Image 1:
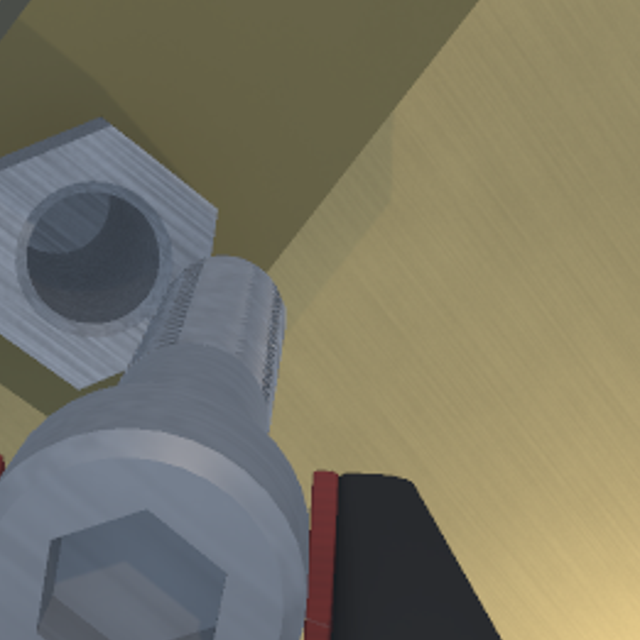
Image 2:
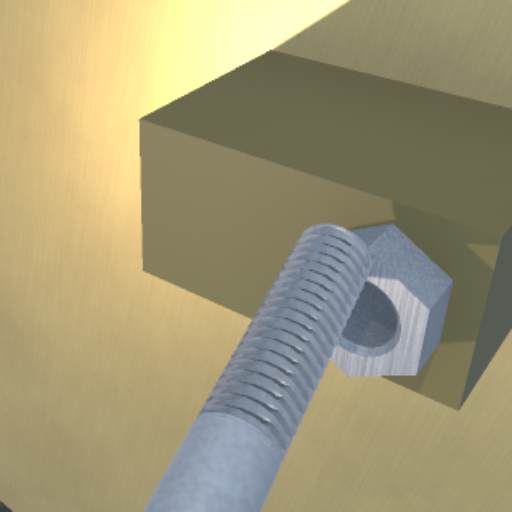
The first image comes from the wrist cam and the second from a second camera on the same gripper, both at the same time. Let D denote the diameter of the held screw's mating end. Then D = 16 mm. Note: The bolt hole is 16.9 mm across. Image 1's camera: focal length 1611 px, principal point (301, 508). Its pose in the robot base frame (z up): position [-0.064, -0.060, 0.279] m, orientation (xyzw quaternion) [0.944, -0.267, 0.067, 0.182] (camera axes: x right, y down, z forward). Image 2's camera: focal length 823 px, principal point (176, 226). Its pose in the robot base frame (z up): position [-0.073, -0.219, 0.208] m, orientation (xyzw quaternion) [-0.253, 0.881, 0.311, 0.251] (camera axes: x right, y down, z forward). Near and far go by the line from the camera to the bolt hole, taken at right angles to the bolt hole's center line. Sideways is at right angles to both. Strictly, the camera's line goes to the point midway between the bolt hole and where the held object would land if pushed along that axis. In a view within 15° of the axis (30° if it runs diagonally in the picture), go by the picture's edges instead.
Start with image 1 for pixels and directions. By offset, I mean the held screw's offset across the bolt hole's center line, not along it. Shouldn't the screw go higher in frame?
Yes
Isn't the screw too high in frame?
No
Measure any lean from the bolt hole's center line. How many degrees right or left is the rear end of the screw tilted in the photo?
14.2° left.
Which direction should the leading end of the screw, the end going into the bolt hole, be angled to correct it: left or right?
left
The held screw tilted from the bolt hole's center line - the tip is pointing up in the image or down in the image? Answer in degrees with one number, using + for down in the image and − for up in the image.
-0.5
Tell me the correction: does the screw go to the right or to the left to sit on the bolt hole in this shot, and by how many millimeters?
To the left, 16 millimeters
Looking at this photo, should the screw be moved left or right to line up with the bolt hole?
It should be moved left.
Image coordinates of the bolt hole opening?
(94, 260)
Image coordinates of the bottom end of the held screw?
(224, 314)
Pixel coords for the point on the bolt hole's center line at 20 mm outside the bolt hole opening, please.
(113, 289)
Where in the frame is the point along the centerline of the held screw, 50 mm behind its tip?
(189, 421)
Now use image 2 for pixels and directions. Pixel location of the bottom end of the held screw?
(335, 252)
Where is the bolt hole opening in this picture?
(356, 316)
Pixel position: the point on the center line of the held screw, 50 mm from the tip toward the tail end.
(233, 450)
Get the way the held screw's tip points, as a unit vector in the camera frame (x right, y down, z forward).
[0.45, -0.62, 0.64]
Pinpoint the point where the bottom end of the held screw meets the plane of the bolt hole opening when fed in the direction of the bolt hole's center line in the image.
(344, 243)
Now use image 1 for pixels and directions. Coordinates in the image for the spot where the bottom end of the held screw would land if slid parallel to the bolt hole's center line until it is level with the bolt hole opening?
(218, 308)
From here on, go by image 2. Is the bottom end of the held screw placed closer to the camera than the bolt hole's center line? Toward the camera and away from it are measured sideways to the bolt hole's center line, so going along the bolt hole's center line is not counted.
Yes
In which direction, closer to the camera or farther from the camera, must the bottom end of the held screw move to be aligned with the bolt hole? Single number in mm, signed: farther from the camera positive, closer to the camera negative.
+12
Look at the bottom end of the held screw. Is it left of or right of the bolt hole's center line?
Left
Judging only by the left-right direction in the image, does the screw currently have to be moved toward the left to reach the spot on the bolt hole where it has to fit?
No
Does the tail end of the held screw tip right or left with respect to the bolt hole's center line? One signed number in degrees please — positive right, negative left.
+13.4
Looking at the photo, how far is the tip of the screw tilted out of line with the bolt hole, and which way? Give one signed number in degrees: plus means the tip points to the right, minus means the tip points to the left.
-13.4°
